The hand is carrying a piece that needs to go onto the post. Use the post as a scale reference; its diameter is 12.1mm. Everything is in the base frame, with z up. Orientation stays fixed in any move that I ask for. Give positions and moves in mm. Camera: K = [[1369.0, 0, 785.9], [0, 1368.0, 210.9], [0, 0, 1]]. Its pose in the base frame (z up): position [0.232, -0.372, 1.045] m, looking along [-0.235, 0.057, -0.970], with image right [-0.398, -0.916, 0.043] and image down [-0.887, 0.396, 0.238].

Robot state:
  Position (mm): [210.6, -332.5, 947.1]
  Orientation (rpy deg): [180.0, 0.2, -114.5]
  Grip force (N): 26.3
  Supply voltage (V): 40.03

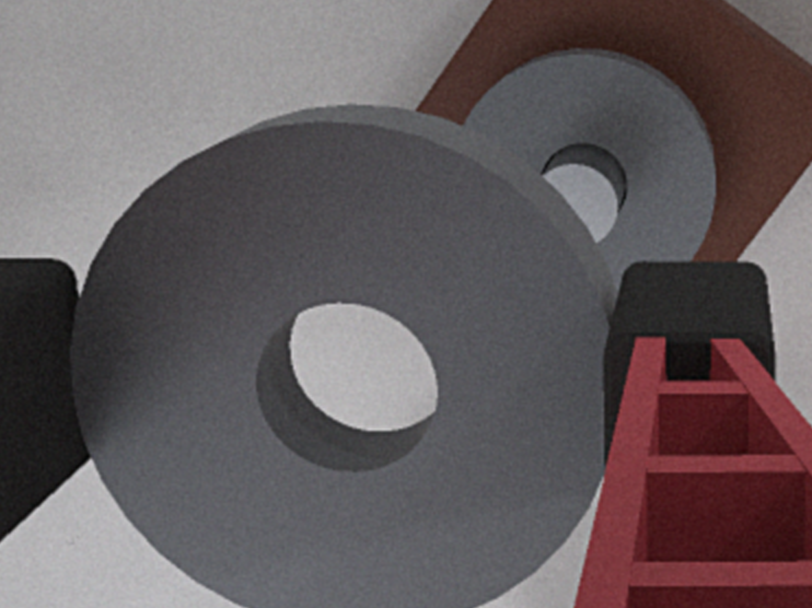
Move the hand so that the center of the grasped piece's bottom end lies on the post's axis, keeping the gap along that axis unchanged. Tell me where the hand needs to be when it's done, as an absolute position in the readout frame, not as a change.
[200.1, -334.5, 947.1]
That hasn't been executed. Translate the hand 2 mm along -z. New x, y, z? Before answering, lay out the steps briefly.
Now at [210.6, -332.5, 947.1]
Move by [0.0, 0.0, -2.0]
x: 210.6 + 0.0 = 210.6
y: -332.5 + 0.0 = -332.5
z: 947.1 - 2.0 = 945.1
Answer: [210.6, -332.5, 945.1]
